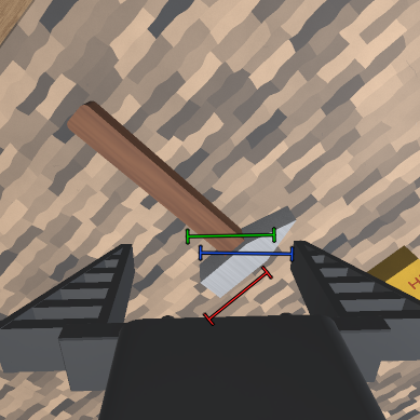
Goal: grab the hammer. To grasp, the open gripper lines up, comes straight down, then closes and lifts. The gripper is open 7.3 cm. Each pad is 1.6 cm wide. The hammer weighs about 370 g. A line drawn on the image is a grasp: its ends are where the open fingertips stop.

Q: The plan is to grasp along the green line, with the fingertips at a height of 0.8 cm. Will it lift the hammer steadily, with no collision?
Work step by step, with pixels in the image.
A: Open fingertips: (187, 236) and (274, 234)
Way in: a finger hits the hammer at (283, 236).
Answer: No.
